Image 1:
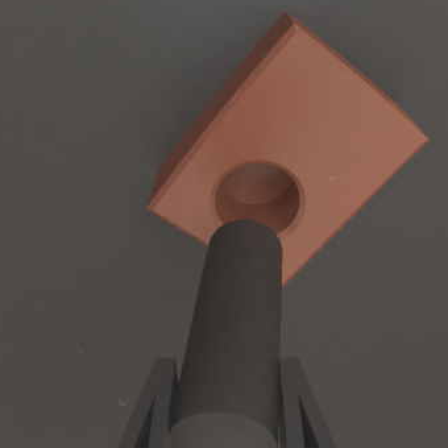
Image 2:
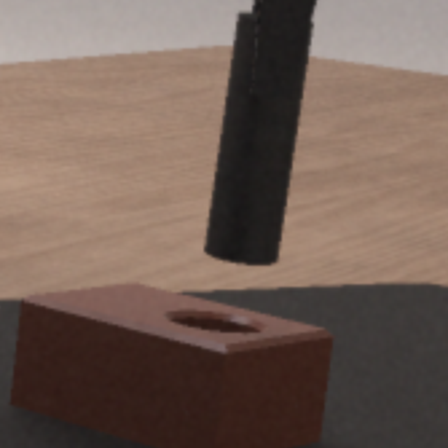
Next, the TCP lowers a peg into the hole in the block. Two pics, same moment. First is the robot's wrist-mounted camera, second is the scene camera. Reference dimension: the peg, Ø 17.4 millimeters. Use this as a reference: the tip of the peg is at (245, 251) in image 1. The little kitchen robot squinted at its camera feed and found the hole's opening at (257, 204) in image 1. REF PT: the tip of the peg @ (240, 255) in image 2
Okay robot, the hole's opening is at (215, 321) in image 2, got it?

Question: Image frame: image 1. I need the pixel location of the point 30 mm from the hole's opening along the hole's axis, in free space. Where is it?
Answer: (262, 268)
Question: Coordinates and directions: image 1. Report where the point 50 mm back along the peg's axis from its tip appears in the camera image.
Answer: (225, 416)
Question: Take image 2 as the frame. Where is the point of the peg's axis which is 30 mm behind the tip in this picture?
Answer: (259, 130)
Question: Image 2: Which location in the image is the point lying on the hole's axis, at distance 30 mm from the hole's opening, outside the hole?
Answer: (230, 196)
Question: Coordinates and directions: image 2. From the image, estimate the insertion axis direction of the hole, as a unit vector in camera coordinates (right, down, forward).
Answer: [-0.10, 0.98, 0.16]
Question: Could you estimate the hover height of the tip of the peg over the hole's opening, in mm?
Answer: 16.9 mm
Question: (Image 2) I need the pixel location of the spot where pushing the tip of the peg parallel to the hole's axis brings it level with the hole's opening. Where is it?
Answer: (232, 326)
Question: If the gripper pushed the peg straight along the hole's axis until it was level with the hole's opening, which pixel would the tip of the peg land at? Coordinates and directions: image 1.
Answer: (244, 217)
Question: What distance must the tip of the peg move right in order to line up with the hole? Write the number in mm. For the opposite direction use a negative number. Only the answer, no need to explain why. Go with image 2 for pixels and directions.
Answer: -4.0
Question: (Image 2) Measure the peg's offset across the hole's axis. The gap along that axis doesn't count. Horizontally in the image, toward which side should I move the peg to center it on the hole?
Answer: The left.
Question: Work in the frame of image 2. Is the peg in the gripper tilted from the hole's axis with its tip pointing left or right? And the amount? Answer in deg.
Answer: left, 1°
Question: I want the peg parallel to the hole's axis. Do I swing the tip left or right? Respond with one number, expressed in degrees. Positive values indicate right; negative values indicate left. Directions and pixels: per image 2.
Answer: 1
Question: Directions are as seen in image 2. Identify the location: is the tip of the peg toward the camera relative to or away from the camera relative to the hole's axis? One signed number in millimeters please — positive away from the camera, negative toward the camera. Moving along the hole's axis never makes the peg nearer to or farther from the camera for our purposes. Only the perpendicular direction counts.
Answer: -3.1
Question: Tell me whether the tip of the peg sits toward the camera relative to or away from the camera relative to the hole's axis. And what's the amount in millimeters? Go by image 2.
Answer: toward, 3.1 mm
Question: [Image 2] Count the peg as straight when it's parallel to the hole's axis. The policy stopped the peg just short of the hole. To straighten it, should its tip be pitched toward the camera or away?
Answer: Its tip should be pitched toward the camera.
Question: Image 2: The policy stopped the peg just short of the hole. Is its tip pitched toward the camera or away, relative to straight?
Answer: Its tip is pitched away from the camera.
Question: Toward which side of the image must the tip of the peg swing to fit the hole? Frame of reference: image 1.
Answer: Left
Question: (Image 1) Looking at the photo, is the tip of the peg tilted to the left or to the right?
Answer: To the right.
